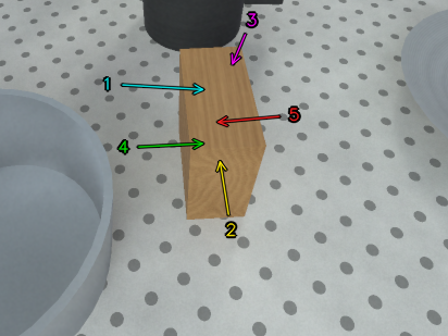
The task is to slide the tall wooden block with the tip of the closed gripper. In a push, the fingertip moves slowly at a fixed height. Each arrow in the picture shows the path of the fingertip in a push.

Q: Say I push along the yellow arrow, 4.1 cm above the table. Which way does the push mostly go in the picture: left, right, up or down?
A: up

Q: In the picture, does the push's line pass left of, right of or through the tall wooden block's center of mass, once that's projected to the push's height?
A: Through it

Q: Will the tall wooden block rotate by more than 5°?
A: No.
